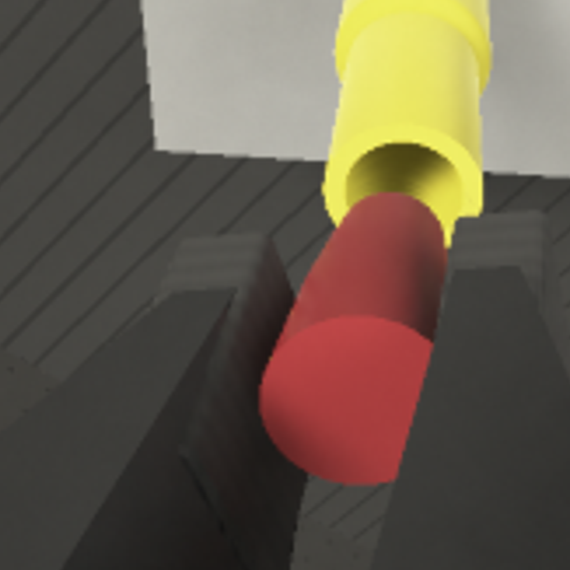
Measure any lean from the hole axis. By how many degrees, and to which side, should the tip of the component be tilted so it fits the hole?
2° to the left
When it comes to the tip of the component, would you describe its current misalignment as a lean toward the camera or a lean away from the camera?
Away
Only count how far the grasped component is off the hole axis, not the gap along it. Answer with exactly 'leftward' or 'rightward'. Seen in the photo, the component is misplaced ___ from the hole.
leftward
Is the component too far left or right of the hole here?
left
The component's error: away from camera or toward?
Toward the camera.
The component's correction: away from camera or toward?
Away from the camera.
